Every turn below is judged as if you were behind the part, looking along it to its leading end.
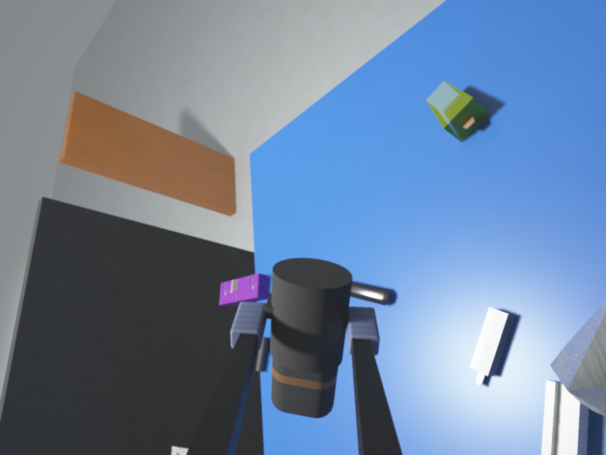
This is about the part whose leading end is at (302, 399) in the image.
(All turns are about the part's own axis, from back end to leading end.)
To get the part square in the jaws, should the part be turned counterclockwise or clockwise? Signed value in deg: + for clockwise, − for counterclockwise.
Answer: -8
